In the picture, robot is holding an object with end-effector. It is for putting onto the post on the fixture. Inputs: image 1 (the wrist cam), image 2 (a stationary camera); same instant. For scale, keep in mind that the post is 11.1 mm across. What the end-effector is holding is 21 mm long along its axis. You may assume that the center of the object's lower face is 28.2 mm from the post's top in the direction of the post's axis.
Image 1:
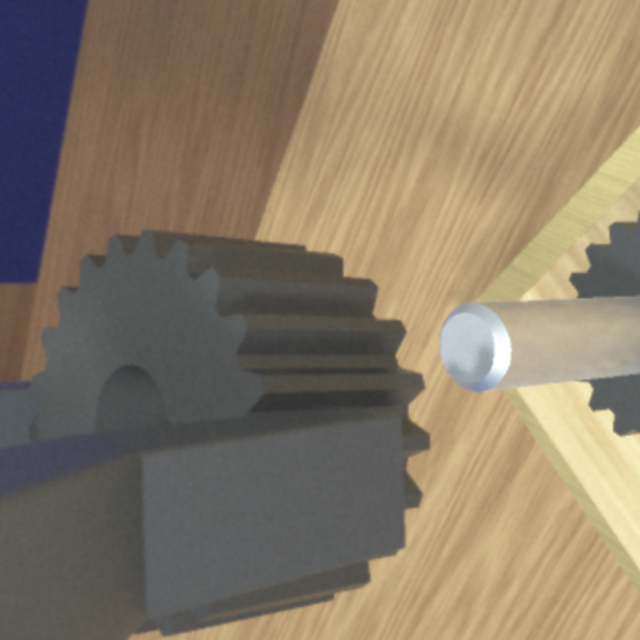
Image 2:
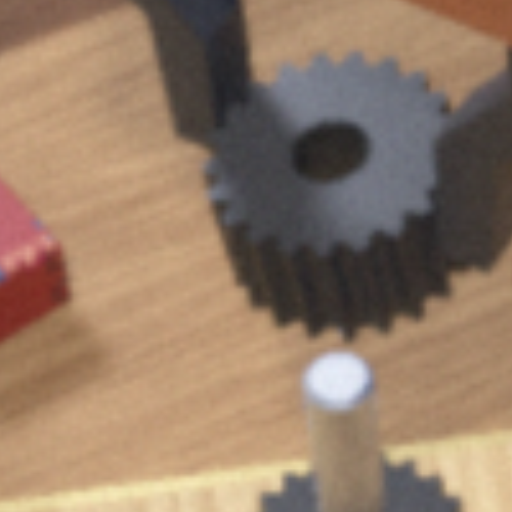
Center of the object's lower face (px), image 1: (286,419)
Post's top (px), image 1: (466,347)
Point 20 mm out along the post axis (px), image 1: (348,357)
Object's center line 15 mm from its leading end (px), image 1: (179,424)
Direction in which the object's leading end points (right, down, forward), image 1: [0.79, 0.07, 0.61]
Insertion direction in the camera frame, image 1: [0.84, 0.00, 0.55]
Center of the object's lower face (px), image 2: (355,239)
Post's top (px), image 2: (338,377)
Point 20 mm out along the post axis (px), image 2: (329,298)
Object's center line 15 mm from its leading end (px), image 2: (338,177)
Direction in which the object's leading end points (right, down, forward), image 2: [0.13, 0.59, 0.80]
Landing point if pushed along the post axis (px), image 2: (367,351)
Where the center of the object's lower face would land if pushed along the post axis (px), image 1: (460,398)
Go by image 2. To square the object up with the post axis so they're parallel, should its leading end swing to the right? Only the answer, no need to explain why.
No
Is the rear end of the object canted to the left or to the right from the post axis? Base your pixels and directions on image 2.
Left
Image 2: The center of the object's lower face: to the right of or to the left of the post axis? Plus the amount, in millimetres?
5 mm right
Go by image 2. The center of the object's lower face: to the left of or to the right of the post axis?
Right
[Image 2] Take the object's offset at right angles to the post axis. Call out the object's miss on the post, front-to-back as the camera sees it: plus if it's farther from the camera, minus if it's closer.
+4 mm
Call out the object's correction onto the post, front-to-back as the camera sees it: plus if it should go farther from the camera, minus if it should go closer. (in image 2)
-4 mm
